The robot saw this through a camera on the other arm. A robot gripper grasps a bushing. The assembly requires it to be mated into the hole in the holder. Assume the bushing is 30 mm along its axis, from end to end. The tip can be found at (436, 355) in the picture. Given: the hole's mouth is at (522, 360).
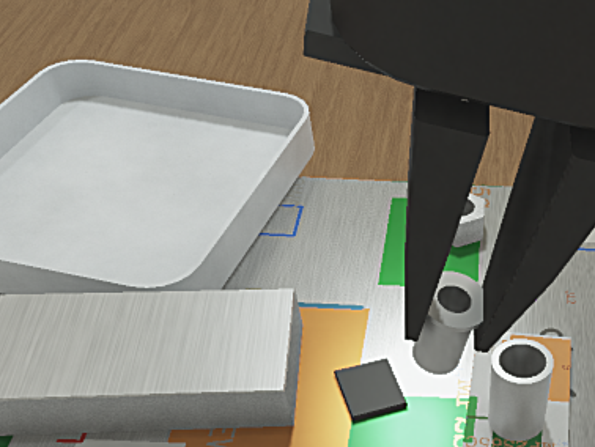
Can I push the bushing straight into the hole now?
No. Swing the bushing's top 13.2° left and 6.5° to the far side, pivoting on its tip. Shift the bushing 32 mm right and 5 mm to the far side. Then slide it straight in.
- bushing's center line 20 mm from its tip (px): (447, 319)
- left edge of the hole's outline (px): (498, 359)
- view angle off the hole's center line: 45.5°
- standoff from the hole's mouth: 6 mm
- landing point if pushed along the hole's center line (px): (436, 366)
